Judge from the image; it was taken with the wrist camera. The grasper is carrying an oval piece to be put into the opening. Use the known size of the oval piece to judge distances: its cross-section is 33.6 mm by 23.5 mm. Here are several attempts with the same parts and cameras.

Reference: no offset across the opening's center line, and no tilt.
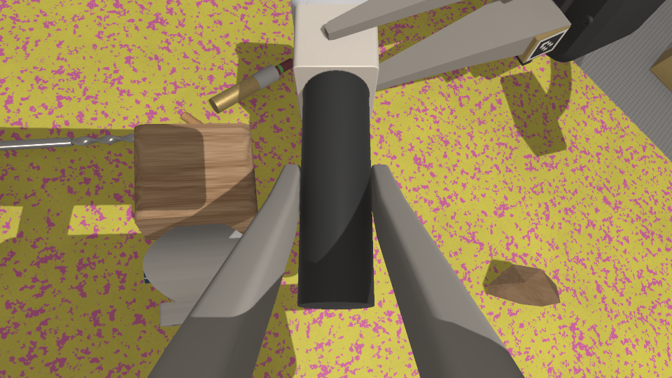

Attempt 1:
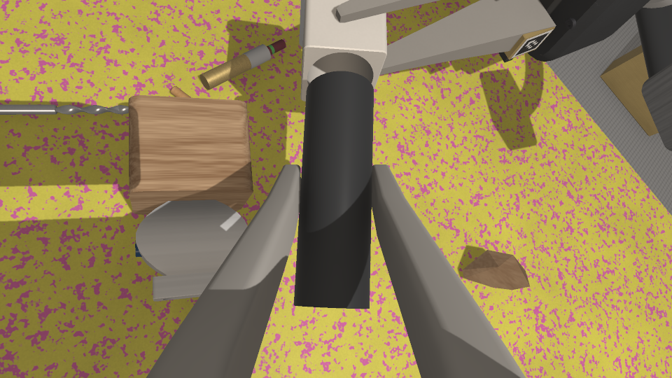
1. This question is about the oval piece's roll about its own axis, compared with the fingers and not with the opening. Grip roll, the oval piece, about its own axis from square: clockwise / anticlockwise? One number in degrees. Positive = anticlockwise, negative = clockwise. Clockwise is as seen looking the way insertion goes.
-5.6
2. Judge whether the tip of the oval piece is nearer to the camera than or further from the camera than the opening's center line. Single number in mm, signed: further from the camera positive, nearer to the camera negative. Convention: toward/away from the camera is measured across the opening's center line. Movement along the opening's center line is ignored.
-4.1

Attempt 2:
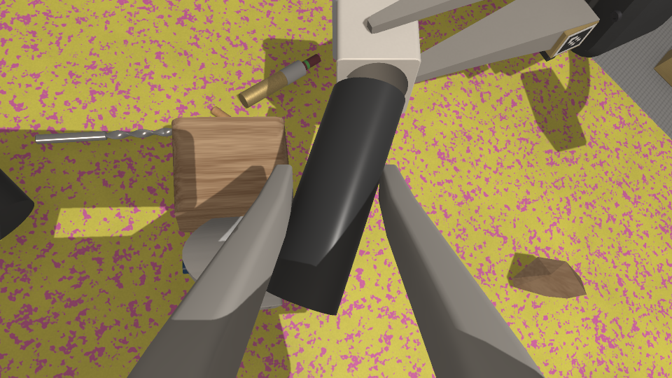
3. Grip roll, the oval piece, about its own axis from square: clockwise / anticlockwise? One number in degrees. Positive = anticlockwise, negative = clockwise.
-25.3
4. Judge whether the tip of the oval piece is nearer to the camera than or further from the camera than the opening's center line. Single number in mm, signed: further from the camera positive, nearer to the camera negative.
-6.2

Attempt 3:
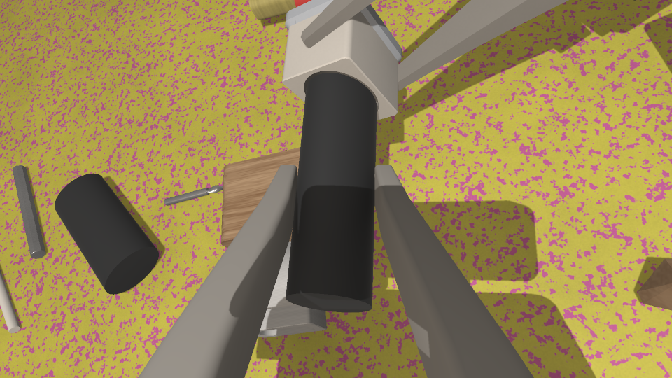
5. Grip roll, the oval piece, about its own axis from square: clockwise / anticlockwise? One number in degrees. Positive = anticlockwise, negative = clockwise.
25.6
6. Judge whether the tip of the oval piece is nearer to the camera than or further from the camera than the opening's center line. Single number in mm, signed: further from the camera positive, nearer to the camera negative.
0.1

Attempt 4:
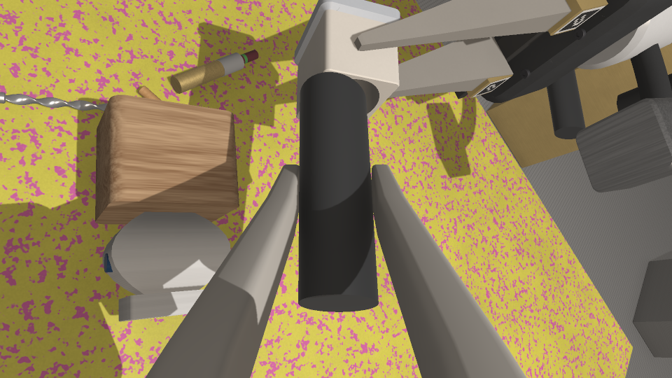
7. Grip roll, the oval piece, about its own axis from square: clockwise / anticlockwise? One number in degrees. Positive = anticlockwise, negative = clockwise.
11.2
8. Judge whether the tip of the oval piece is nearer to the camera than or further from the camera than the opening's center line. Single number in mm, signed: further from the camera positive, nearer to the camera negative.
-4.5

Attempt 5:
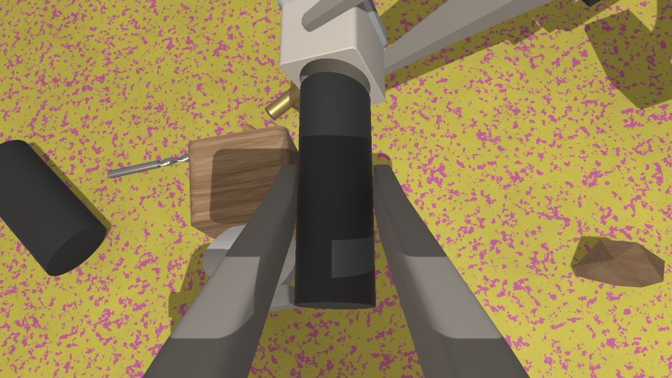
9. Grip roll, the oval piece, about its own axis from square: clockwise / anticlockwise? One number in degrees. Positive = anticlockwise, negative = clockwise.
20.8
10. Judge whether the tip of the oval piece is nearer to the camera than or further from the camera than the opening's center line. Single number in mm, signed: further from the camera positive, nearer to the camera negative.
-0.1

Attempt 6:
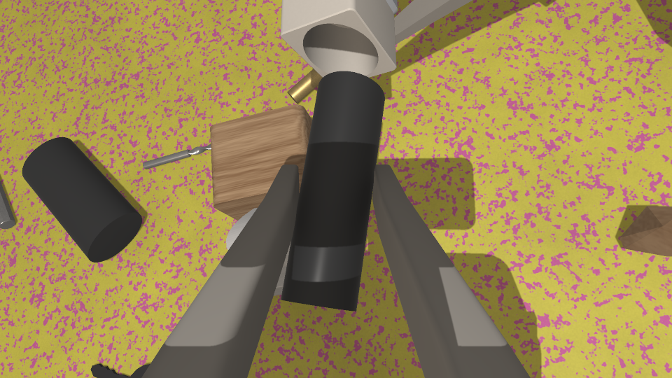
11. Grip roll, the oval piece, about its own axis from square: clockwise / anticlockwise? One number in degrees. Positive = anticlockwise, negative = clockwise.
6.7
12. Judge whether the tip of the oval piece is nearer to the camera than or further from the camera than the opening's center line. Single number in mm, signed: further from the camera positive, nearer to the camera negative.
4.5

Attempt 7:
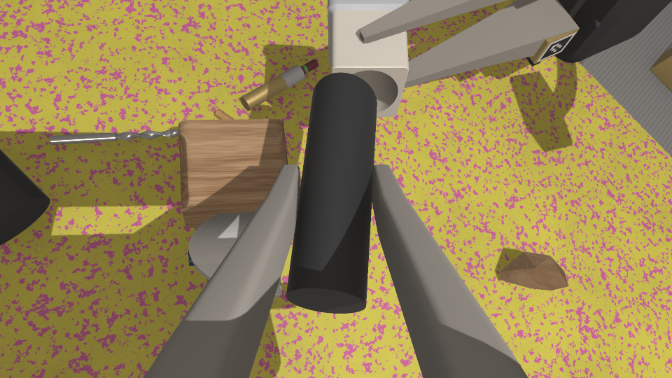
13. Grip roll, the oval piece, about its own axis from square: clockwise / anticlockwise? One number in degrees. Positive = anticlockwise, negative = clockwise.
6.3
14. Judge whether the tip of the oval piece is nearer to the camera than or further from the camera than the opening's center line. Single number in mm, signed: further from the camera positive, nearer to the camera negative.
-10.3
